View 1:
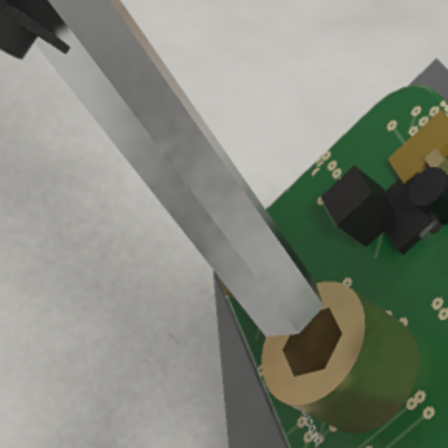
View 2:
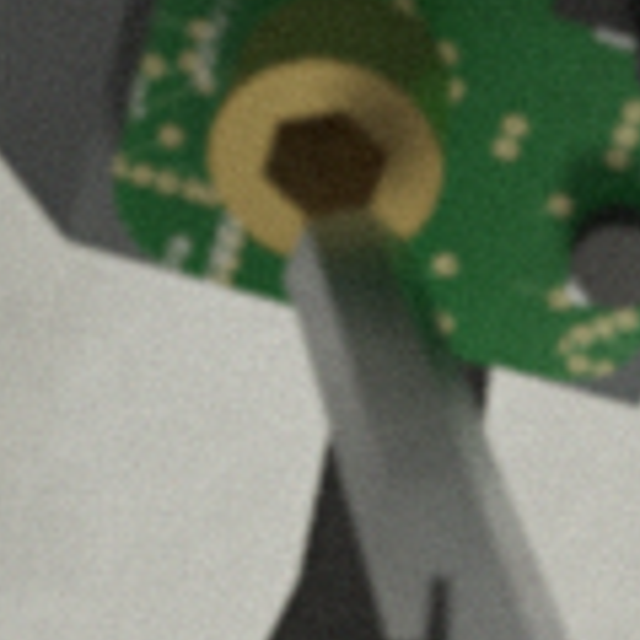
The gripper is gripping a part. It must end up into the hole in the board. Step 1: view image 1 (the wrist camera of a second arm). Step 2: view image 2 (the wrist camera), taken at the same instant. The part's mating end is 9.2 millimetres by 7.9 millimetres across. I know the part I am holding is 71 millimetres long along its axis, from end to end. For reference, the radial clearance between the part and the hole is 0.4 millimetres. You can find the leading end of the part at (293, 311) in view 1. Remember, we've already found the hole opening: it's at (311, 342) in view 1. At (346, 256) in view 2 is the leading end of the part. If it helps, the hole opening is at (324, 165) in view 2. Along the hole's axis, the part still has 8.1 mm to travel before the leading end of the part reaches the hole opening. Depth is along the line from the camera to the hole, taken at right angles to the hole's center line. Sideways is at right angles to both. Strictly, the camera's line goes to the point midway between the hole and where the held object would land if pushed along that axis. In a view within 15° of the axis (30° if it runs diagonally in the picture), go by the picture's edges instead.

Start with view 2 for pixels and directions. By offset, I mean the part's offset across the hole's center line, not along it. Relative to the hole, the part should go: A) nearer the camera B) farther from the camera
A
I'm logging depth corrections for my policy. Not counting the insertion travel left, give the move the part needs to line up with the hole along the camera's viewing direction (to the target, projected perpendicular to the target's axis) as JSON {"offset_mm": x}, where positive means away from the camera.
{"offset_mm": -2}
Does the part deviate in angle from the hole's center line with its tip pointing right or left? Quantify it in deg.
16.4° left
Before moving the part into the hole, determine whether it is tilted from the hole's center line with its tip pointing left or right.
Left
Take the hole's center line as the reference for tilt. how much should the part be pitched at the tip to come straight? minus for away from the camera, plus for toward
+5.2°
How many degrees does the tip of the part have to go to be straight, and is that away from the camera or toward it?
5.2°, toward the camera
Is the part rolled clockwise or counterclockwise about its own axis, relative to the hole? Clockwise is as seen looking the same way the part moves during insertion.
Clockwise
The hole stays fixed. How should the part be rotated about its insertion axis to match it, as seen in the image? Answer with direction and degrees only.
counterclockwise 3.8 degrees
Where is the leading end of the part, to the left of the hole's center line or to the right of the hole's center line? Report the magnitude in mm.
3 mm right
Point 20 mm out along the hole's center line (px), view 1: (202, 279)
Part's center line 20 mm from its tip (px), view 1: (209, 198)
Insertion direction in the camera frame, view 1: [0.59, 0.38, 0.71]
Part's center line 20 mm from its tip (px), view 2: (403, 422)
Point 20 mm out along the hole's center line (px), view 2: (284, 320)
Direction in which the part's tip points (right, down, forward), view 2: [-0.24, -0.44, 0.86]
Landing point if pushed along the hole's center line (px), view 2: (359, 197)
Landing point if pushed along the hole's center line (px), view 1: (333, 336)
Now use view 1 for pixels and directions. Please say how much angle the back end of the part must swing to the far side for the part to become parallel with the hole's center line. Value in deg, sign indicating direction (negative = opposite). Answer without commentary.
1.2
